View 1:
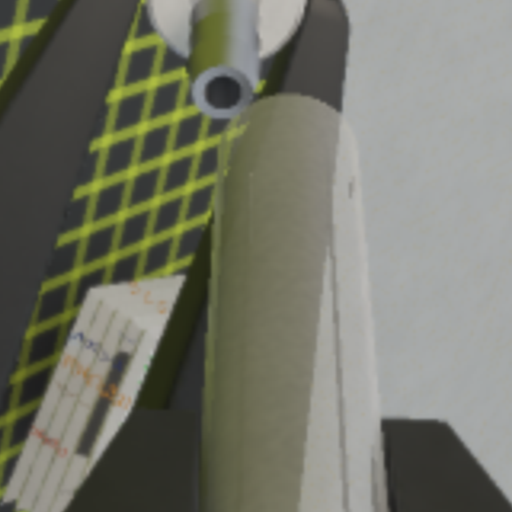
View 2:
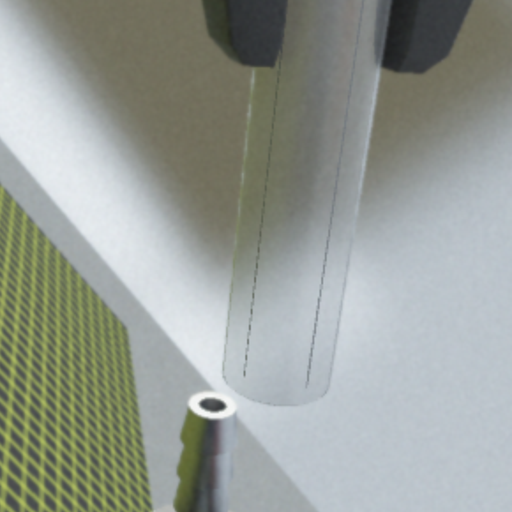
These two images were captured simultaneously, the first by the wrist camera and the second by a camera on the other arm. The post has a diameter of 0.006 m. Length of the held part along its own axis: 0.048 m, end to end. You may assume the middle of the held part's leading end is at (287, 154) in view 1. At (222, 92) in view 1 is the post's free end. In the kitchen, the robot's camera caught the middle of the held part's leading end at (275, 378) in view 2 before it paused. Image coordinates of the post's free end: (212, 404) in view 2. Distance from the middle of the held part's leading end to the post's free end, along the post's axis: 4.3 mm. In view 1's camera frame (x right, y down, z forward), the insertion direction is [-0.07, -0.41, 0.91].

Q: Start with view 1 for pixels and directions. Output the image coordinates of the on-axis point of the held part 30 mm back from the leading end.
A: (291, 396)
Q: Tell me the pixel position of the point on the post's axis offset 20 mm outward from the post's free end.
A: (218, 231)
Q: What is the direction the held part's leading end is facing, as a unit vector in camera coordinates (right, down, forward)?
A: [-0.06, -0.40, 0.91]
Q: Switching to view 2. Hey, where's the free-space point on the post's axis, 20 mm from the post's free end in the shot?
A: (234, 220)
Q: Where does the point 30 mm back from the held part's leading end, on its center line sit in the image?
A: (315, 76)
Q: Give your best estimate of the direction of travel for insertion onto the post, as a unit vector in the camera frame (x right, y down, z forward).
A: [-0.12, 0.89, 0.43]
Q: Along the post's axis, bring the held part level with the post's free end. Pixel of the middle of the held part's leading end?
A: (270, 415)
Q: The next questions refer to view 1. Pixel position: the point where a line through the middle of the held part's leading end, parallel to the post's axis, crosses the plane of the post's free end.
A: (286, 127)
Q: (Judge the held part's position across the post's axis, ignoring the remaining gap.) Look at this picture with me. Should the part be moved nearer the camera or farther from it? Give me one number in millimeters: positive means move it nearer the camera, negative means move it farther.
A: +3.1 mm
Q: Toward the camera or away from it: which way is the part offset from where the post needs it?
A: Away
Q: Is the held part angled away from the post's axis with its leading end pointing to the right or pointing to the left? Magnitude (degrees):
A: right, 1°
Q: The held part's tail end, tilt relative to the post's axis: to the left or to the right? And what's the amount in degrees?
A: left, 1°
